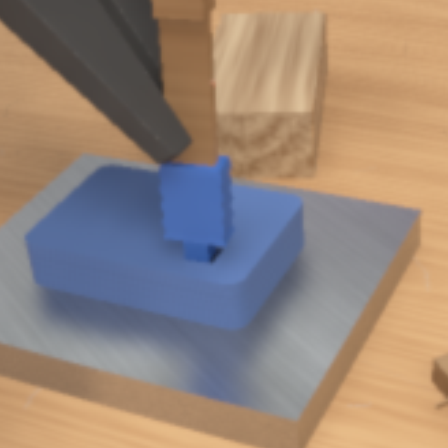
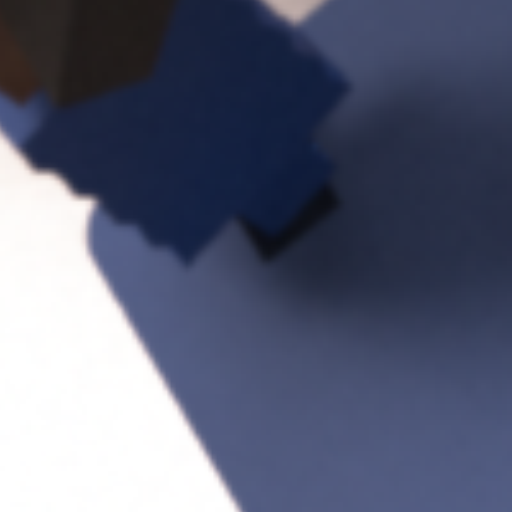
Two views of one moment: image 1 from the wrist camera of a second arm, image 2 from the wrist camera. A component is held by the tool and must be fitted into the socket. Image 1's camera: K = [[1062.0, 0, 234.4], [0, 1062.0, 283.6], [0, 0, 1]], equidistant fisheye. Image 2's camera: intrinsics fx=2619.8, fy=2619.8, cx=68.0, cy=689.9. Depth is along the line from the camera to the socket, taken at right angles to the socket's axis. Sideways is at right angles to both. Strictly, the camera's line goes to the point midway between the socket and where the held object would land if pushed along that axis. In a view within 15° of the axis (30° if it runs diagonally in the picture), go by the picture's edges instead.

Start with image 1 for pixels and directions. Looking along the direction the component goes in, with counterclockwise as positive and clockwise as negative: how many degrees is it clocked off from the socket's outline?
9°

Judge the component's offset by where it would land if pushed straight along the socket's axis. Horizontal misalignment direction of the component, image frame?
left

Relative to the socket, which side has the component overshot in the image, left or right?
Left

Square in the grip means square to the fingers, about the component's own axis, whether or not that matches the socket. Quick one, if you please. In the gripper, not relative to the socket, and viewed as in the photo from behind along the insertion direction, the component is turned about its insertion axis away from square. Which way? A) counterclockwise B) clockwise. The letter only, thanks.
A

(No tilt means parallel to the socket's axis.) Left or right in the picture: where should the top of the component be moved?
Left

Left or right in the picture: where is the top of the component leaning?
Right
